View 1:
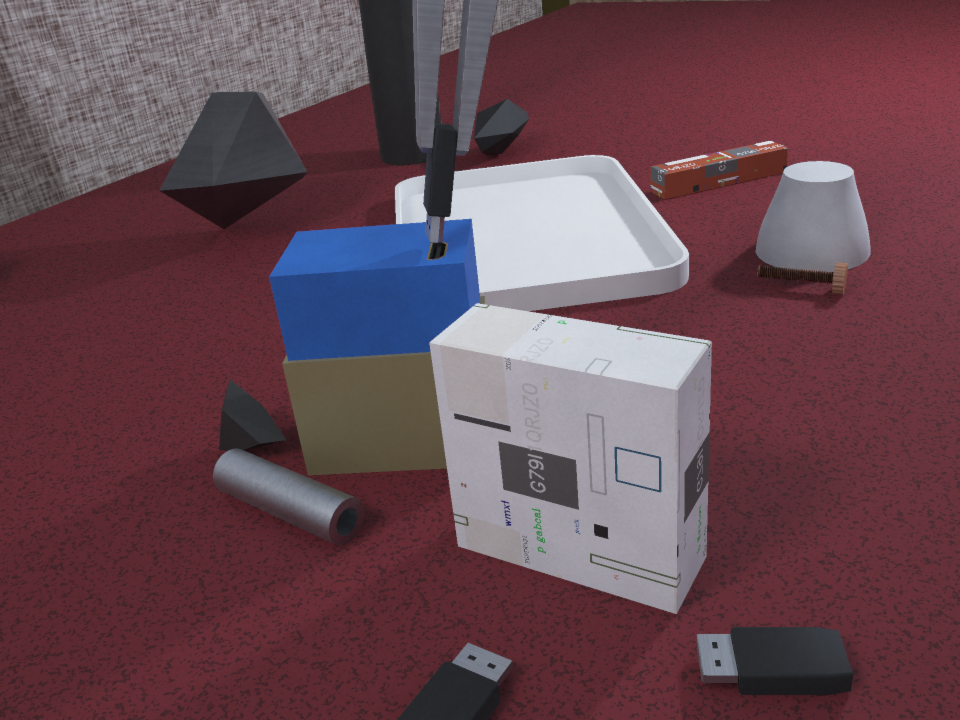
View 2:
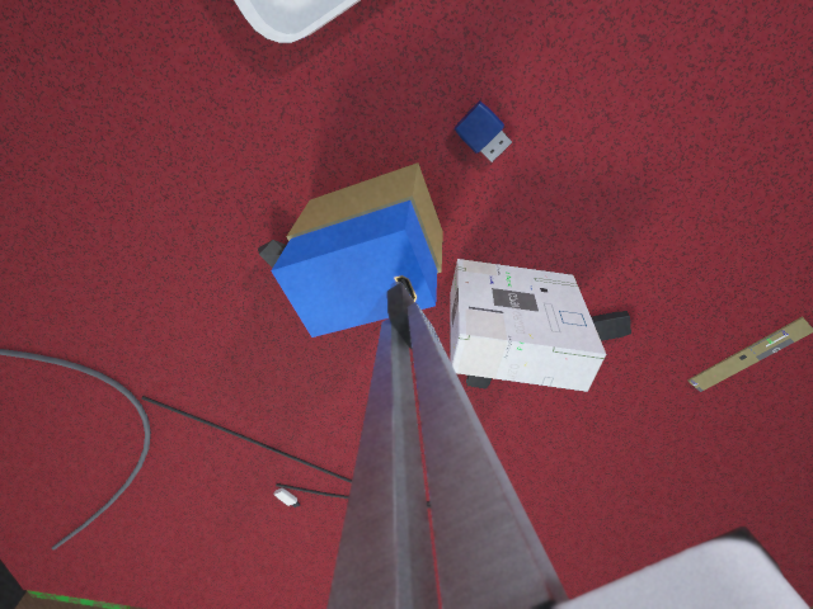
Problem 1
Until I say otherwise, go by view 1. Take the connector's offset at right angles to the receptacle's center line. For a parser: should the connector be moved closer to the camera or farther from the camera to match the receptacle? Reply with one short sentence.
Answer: It should be moved closer to the camera.
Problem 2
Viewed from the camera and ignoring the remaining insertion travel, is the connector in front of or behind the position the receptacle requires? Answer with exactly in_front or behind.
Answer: behind
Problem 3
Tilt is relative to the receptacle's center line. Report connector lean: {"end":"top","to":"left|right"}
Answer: {"end":"top","to":"right"}
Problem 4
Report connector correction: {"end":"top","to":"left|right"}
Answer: {"end":"top","to":"left"}
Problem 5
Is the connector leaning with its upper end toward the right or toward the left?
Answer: Its upper end is leaning toward the right.
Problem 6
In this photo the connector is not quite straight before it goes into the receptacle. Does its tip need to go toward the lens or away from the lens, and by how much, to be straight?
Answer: Away from the lens, 7°
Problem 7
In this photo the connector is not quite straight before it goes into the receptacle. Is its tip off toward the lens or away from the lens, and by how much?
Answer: Toward the lens, 7°
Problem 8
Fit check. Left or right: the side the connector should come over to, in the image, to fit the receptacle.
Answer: Right
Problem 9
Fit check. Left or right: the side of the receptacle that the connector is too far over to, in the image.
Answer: Left
